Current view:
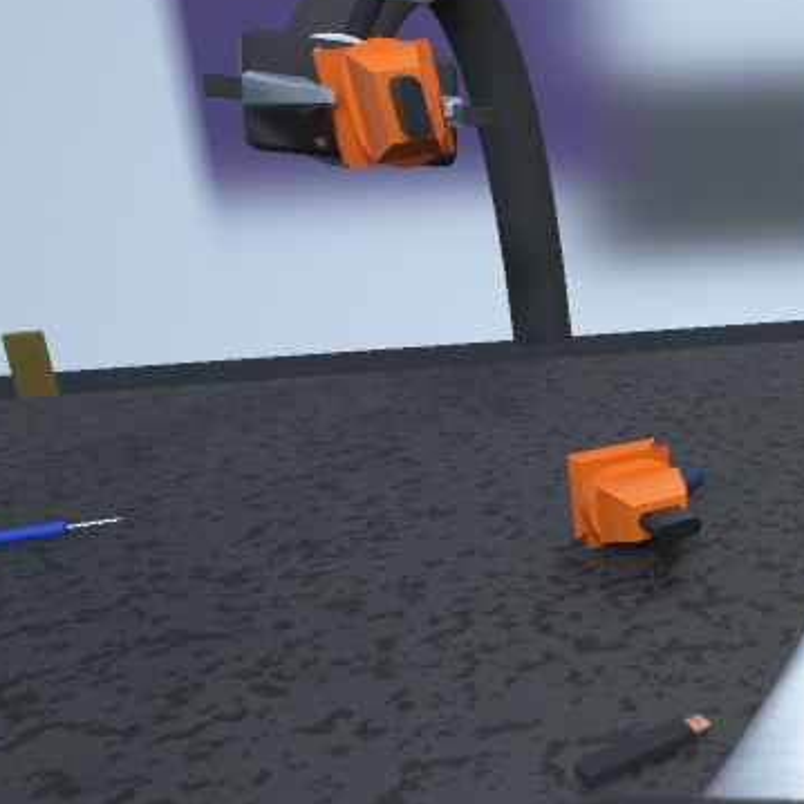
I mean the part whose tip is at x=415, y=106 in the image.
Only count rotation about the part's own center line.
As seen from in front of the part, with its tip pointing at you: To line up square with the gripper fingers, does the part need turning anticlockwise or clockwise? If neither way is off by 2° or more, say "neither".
clockwise

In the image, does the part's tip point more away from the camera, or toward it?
toward

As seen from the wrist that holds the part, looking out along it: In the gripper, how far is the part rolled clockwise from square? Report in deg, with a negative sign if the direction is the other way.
15
